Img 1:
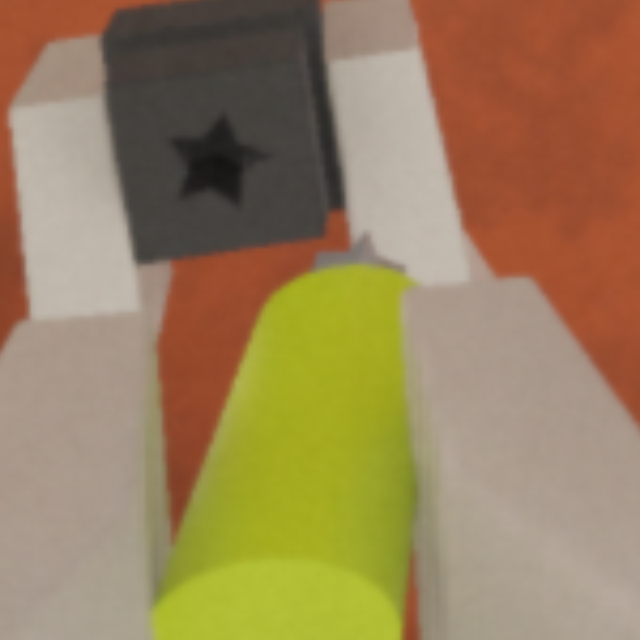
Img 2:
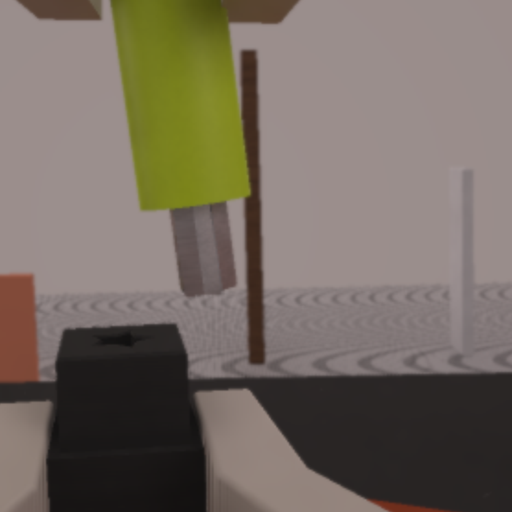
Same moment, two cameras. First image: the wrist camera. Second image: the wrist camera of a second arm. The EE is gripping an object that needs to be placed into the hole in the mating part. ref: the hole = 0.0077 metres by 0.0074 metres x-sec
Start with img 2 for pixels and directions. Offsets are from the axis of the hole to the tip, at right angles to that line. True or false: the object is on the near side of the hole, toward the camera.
True
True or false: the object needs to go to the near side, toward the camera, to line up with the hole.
False
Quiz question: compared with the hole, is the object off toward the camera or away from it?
Toward it
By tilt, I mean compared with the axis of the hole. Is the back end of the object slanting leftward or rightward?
It slants leftward.
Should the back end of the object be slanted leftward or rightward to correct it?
It should be slanted rightward.
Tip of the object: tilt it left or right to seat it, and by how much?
Left by 6°
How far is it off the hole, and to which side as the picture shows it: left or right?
11 mm to the right
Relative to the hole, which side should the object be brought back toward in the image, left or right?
Left
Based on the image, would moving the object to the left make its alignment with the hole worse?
No
